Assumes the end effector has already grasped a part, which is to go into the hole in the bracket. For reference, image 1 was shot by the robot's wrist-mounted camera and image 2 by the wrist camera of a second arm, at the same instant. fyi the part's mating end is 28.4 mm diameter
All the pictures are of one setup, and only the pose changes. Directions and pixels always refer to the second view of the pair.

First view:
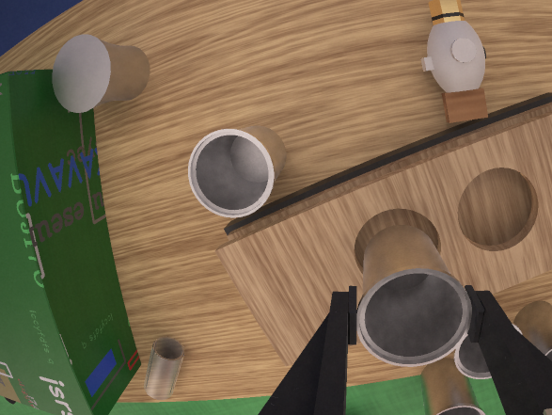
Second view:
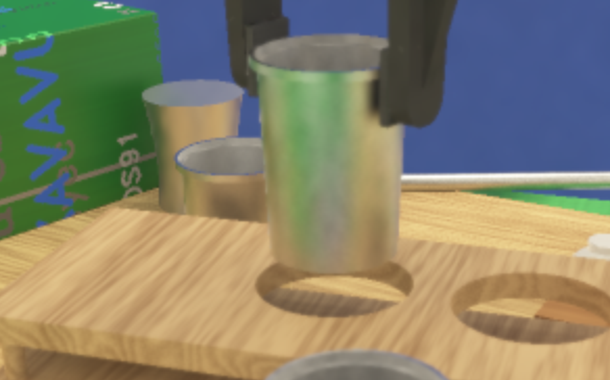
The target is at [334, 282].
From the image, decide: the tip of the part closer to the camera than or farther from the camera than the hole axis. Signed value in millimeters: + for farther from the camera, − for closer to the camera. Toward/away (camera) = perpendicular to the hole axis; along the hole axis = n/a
0.0

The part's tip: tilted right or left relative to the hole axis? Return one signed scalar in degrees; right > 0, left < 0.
0
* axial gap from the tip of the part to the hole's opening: 8.5 mm

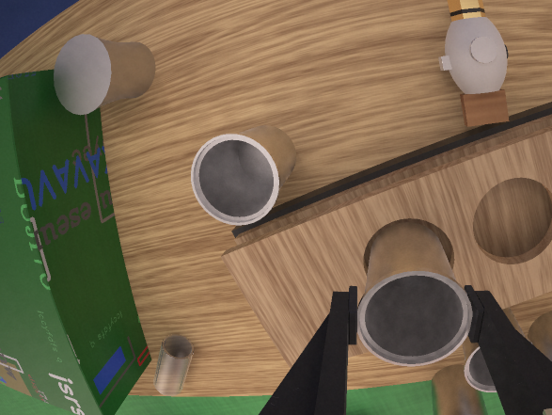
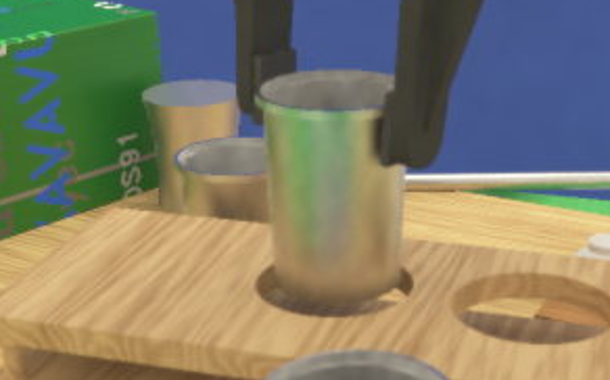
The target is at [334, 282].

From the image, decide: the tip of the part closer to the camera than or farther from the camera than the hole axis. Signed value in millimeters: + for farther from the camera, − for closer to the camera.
+2.4

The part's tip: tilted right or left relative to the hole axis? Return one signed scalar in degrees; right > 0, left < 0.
0
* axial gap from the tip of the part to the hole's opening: 0.2 mm

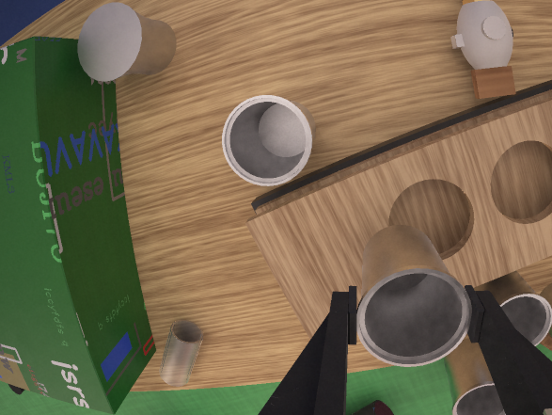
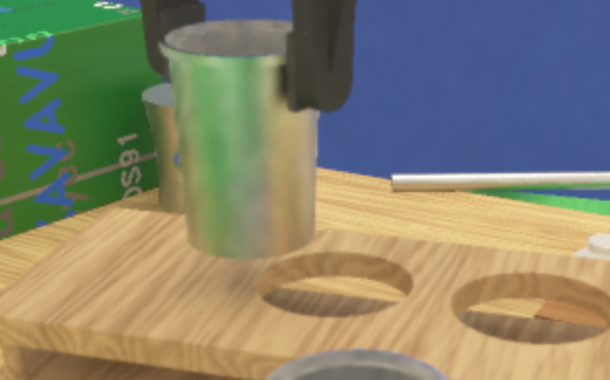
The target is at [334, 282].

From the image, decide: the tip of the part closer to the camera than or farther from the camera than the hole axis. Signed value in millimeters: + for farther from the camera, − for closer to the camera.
+1.5

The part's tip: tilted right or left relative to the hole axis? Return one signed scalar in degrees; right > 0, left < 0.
0
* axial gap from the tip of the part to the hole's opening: 11.7 mm

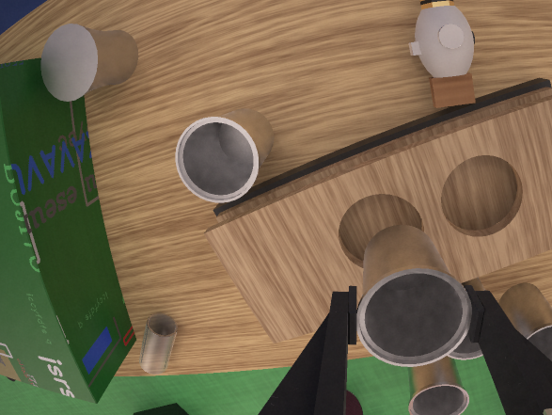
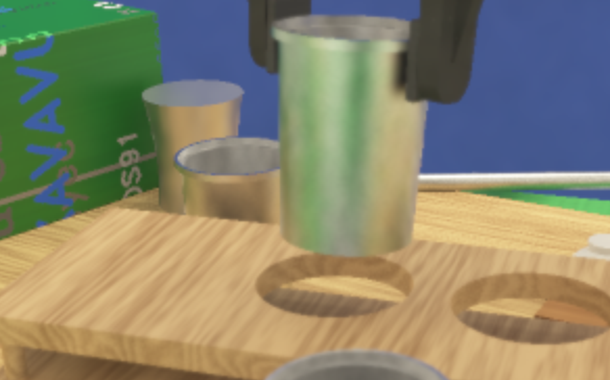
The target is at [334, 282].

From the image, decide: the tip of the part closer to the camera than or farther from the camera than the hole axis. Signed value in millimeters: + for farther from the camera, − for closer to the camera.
-6.9

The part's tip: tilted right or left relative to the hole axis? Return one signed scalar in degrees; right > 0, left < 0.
-3
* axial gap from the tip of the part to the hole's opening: 14.5 mm
